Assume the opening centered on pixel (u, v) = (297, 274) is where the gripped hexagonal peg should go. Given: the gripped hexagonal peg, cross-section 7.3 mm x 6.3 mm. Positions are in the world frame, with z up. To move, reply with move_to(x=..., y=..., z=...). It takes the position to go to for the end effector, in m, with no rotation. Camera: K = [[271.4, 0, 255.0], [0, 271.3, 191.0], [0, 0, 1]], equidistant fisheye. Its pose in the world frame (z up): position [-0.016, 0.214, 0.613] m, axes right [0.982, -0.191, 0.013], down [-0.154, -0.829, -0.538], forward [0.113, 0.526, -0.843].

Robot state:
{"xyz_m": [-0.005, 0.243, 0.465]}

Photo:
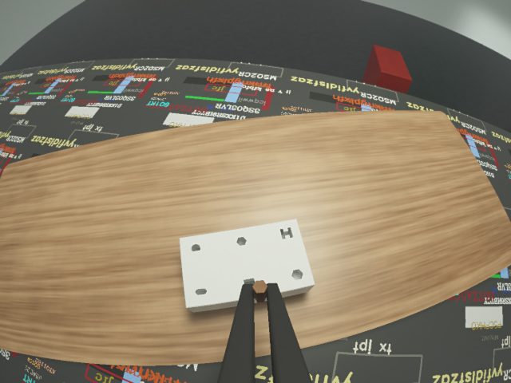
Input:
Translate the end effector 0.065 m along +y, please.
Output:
move_to(x=-0.005, y=0.308, z=0.465)
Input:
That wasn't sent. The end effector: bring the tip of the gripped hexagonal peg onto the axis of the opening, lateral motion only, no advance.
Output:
move_to(x=0.025, y=0.257, z=0.465)
